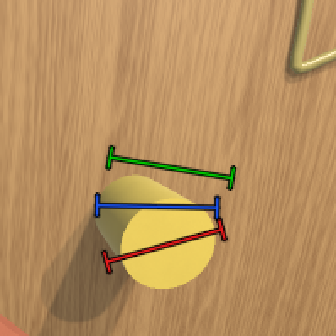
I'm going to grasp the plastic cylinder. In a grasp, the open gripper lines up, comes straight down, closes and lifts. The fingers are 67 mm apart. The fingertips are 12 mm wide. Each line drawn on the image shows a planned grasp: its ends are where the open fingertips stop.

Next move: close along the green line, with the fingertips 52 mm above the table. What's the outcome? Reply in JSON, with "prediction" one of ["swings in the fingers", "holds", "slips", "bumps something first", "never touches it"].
{"prediction": "never touches it"}
